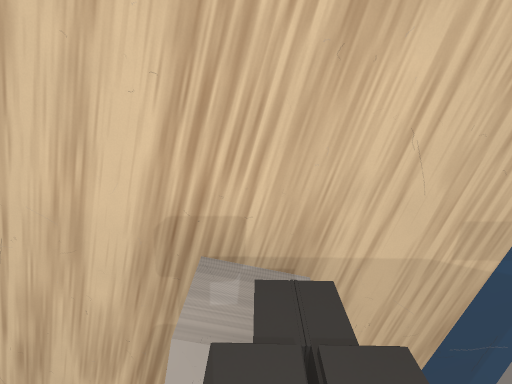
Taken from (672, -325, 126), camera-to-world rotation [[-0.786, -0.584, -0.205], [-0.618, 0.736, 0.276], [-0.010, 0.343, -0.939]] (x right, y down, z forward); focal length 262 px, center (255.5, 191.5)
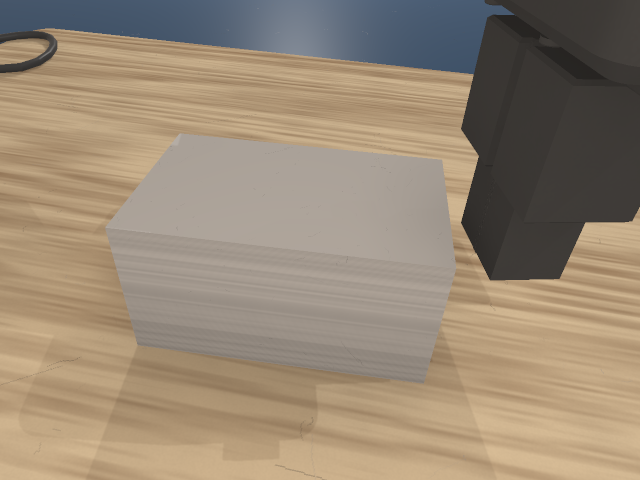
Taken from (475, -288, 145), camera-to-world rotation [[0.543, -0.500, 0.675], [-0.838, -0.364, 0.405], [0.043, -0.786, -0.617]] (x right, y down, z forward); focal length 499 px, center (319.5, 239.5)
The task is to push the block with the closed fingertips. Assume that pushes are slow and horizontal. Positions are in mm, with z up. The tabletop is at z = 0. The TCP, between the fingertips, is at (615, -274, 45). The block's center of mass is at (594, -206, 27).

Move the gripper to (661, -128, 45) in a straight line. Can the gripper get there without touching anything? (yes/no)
no
